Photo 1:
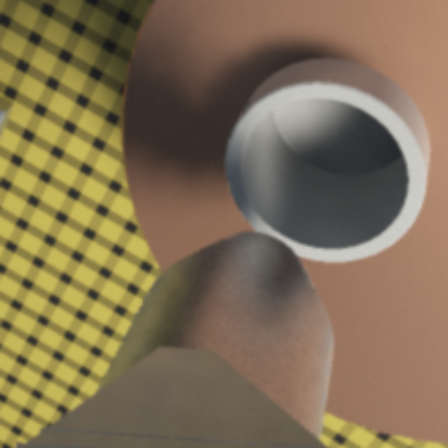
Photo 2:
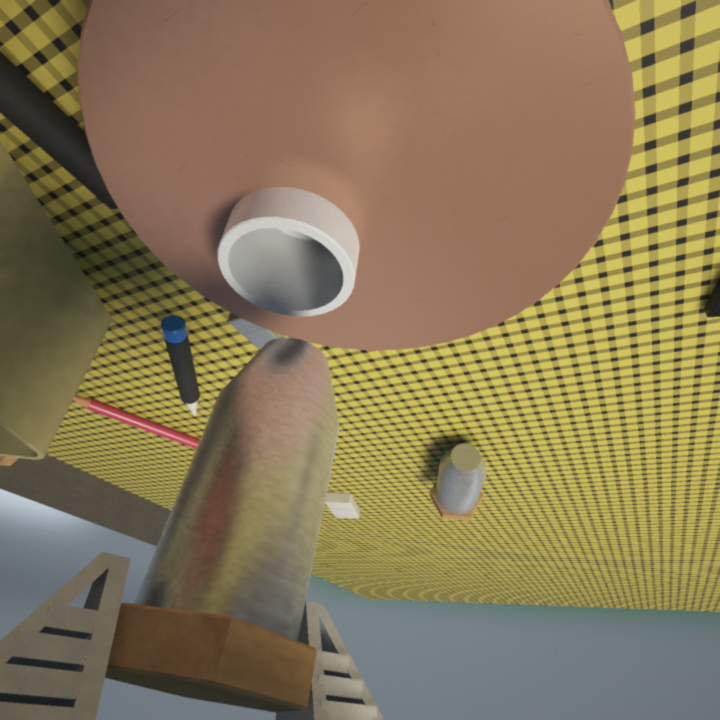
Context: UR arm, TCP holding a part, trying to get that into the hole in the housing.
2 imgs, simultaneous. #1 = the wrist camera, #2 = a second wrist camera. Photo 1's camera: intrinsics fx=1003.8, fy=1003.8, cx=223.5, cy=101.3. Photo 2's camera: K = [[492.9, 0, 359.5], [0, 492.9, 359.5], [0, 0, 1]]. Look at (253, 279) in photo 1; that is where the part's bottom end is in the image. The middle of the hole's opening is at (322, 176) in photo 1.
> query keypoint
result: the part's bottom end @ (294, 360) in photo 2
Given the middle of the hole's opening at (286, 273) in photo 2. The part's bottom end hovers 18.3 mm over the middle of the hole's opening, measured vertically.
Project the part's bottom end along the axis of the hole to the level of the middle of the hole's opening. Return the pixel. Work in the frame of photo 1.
(274, 225)
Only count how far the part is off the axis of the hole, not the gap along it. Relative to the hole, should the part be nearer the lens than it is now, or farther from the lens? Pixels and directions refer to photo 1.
Nearer
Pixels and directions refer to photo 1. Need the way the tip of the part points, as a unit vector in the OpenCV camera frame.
[0.19, -0.32, 0.93]
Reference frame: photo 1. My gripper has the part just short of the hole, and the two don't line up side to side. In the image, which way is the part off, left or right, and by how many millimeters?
Left, 5.1 mm
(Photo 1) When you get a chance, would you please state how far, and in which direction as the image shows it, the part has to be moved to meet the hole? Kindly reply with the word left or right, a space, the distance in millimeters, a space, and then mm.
right 5.1 mm
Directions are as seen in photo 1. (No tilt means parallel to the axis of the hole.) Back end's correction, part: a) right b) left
b
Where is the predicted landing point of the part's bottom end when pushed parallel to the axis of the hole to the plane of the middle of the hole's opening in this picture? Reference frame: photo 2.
(306, 308)
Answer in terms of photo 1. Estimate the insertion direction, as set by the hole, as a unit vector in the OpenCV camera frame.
[0.24, -0.40, 0.88]
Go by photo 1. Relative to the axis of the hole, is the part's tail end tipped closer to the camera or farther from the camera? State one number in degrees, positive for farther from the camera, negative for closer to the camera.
-6
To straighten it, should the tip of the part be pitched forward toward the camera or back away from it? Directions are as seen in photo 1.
The tip should be pitched forward toward the camera.
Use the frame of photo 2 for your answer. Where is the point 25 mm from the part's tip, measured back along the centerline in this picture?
(270, 442)
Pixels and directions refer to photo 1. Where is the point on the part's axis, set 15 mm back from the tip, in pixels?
(238, 326)
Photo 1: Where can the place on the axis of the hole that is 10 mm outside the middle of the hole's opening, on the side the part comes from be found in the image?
(313, 203)
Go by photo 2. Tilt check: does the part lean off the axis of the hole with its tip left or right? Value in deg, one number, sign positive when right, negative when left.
3
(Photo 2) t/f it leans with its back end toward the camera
true
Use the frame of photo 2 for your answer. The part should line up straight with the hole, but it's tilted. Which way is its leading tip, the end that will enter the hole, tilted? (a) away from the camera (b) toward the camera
a
